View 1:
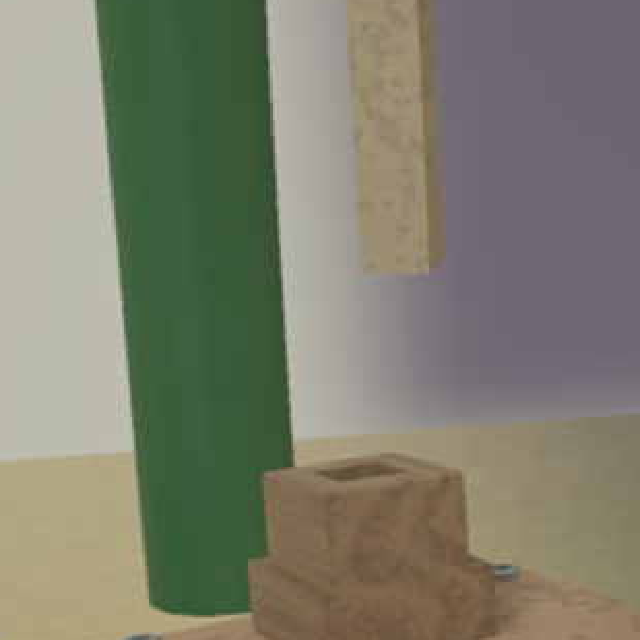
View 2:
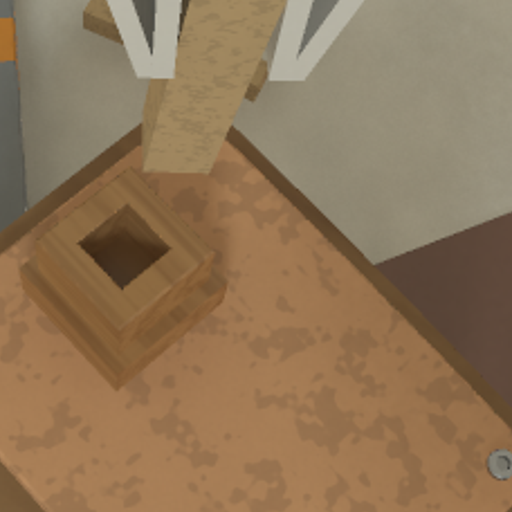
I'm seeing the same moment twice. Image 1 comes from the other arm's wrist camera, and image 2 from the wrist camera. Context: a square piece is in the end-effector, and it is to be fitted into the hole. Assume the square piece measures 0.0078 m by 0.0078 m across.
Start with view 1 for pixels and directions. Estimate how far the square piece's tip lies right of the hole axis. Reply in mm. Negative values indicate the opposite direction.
7
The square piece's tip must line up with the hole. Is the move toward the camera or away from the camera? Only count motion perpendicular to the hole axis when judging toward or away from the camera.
toward
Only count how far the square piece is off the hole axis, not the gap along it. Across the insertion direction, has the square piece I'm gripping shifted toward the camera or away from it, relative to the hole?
It has shifted away from the camera.
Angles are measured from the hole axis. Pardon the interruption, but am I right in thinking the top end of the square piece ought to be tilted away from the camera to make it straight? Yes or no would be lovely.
Yes
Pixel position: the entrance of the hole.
[361, 470]
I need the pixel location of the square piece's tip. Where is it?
[403, 265]
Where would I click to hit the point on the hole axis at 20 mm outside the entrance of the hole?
[348, 295]
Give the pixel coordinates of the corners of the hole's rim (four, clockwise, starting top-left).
[309, 471], [378, 460], [413, 470], [342, 481]
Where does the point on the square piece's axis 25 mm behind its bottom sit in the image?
[392, 41]
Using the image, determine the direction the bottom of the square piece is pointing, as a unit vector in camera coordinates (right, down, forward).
[0.05, 0.96, 0.29]
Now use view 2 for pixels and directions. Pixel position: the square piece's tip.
[175, 141]
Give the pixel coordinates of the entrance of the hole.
[124, 245]
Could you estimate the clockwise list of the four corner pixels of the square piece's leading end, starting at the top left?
[143, 109], [208, 111], [209, 173], [142, 171]
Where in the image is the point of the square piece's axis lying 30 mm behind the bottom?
[210, 37]
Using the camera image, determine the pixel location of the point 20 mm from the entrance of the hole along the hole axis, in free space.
[127, 179]
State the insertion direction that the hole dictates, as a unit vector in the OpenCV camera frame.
[-0.03, 0.29, 0.96]
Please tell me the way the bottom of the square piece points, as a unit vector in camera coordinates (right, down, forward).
[-0.09, 0.14, 0.99]
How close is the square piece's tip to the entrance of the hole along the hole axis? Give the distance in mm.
23 mm
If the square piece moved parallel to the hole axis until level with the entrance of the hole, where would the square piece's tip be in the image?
[166, 220]
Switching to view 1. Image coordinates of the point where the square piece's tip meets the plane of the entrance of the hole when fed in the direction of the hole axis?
[417, 463]
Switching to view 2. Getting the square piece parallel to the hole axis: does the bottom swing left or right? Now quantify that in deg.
right, 3.8 degrees
